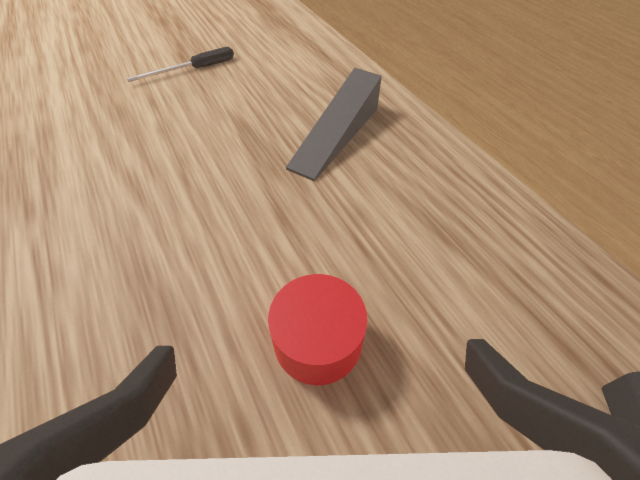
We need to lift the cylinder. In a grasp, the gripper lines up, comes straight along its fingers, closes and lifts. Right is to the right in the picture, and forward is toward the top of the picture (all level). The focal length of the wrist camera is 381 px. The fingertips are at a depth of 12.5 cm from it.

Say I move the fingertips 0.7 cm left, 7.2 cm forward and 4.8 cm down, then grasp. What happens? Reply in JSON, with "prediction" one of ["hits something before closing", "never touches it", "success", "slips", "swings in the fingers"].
{"prediction": "never touches it"}
